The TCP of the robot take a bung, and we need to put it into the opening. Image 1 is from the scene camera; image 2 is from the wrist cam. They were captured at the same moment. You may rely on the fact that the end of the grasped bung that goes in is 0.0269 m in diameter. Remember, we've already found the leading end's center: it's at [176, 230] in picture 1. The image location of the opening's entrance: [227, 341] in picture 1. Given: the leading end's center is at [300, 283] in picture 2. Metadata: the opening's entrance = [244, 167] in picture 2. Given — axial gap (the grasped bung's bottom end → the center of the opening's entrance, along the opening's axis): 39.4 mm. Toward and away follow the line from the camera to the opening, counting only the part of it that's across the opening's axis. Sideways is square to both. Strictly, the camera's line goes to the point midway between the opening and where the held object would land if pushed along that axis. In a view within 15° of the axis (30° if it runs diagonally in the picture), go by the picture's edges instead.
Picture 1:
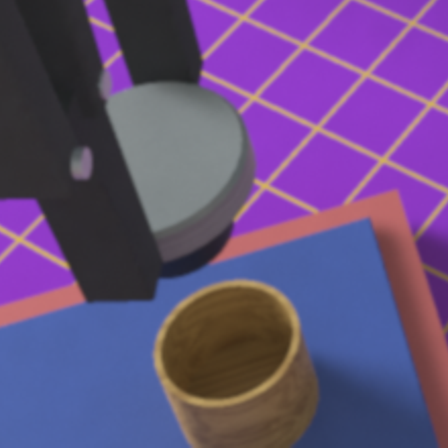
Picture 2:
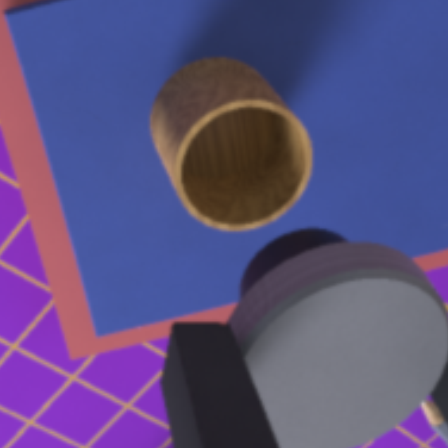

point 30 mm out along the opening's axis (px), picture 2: [290, 243]
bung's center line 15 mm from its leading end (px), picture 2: [328, 338]
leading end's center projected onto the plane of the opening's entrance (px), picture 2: [239, 176]
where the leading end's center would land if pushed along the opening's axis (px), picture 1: [217, 338]
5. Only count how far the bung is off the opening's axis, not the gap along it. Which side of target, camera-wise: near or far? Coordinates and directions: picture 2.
Far.
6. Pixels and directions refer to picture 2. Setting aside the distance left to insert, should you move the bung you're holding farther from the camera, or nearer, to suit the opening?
Nearer
